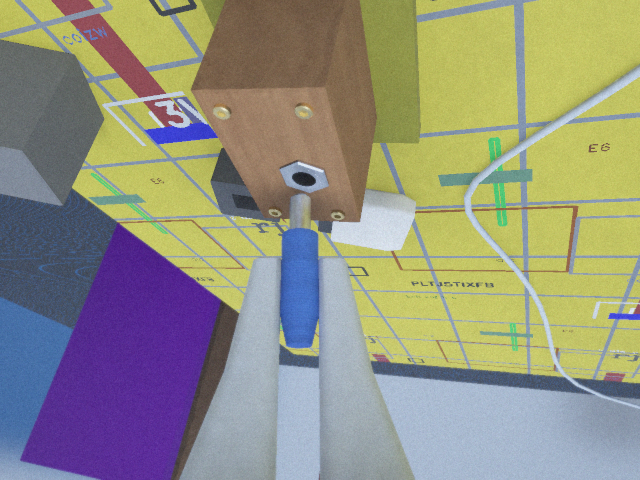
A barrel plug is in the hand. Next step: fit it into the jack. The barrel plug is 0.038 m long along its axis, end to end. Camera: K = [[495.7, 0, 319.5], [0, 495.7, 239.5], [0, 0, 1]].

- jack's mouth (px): (303, 179)
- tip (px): (300, 197)
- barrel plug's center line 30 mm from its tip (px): (299, 309)
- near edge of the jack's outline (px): (305, 172)
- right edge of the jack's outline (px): (316, 182)
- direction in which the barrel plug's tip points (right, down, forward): [-0.01, -0.91, 0.41]
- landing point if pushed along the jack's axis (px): (302, 187)
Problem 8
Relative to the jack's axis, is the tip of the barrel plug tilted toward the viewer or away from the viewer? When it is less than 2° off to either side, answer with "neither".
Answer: neither
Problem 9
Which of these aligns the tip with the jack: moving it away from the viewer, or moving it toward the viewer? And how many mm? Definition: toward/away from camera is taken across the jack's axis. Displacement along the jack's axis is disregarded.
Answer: toward, 4.0 mm
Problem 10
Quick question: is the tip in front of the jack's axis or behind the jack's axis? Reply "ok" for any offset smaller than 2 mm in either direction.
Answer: behind
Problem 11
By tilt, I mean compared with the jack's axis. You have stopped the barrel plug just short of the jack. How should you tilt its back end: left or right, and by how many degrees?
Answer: Left, 11°
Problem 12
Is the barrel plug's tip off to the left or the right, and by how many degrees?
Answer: The left, 11°
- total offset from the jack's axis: 4.0 mm
